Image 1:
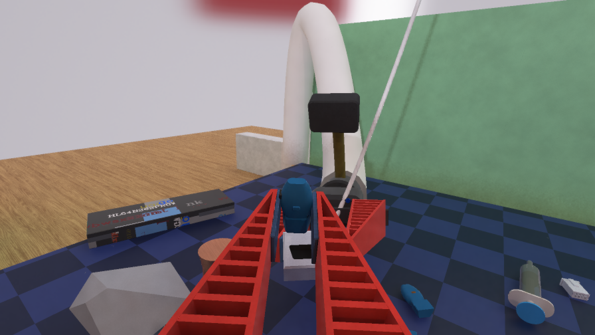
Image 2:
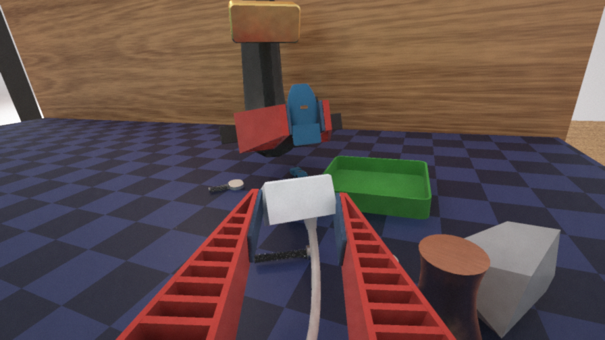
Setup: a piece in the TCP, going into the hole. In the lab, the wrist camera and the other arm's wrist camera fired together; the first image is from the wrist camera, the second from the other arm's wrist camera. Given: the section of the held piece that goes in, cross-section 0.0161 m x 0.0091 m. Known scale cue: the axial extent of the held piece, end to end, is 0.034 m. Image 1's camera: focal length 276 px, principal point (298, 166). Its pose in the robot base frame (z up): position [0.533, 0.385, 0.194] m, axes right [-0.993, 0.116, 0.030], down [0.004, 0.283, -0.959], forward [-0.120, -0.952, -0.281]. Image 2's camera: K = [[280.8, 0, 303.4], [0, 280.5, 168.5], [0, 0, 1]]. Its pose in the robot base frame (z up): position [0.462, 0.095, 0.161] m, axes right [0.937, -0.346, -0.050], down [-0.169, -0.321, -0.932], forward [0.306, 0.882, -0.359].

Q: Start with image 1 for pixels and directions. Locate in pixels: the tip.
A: (296, 227)
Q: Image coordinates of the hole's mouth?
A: (302, 251)
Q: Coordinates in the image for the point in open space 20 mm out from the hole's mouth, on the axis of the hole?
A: (303, 236)
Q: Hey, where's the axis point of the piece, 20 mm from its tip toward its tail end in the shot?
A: (296, 201)
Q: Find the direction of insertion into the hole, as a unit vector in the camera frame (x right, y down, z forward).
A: [-0.03, 0.66, 0.75]
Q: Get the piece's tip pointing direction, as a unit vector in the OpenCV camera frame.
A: [-0.01, 0.81, 0.59]
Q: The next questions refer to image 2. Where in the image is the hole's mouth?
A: (303, 180)
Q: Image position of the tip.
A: (306, 144)
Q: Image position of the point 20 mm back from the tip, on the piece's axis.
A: (302, 109)
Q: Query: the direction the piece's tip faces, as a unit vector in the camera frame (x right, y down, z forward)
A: [0.11, 0.99, 0.03]
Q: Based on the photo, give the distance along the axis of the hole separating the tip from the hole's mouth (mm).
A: 20.1
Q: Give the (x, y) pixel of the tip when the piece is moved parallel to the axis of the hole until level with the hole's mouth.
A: (312, 178)
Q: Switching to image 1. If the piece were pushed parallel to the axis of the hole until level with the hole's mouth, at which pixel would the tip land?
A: (295, 243)
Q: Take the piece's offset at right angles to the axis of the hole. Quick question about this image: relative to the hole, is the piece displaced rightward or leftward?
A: It's displaced leftward.
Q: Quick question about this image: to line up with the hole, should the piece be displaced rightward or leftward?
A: It should be displaced rightward.
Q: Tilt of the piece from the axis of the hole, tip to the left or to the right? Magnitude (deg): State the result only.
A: 2 degrees right
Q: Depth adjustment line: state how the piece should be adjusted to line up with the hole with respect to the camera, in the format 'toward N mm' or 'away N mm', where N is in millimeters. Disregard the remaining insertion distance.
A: toward 5.3 mm
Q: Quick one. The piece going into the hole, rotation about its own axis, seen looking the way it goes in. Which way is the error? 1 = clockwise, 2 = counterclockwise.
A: 1
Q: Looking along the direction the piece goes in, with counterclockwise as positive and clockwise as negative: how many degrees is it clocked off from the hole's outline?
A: -5°
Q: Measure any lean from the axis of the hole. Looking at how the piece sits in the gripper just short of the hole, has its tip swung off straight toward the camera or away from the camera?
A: Its tip has swung 13° toward the camera.
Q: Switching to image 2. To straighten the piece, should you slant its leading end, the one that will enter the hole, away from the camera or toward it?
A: toward
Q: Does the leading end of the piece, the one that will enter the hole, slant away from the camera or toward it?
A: away
